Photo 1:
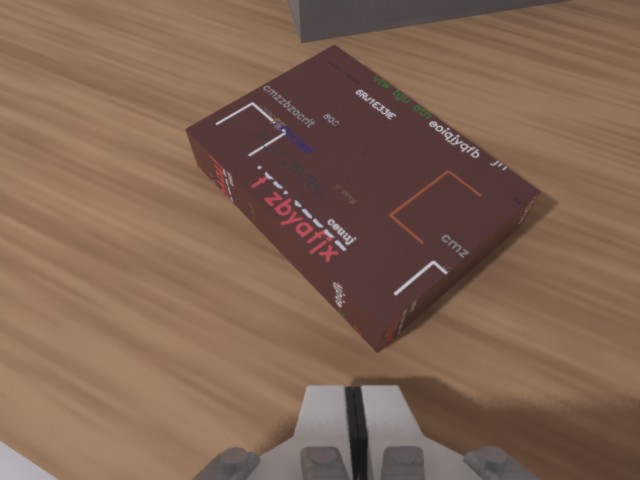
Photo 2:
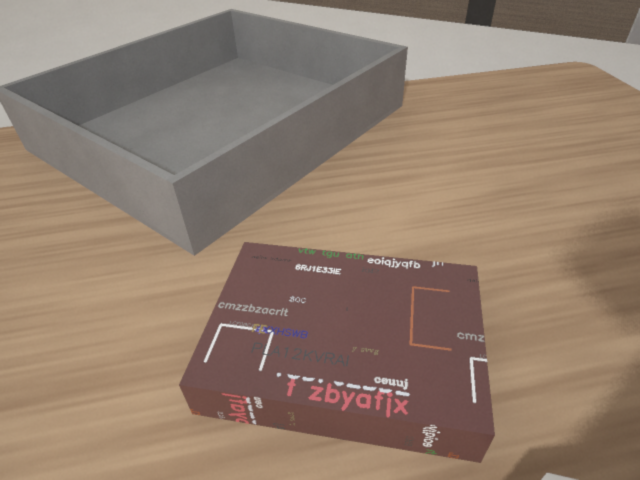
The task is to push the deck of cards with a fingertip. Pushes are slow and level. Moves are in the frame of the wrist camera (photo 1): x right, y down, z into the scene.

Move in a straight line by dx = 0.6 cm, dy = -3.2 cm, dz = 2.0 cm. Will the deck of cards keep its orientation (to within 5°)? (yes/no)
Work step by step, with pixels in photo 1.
The push goes from (352, 404) to (368, 264).
In photo 1, it goes mostly up.
The center of mass is at (353, 177). Projected to the push's height, it's at (353, 168).
The push's line passes right of the center of mass.
Pushing up, right of the center of mass, turns it counterclockwise.
Answer: no

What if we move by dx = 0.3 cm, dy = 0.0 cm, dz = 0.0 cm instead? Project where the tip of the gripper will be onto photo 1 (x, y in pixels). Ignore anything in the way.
(365, 404)

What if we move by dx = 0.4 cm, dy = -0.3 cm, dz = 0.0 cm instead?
(371, 393)

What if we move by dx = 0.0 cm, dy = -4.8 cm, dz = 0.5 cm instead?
(351, 198)
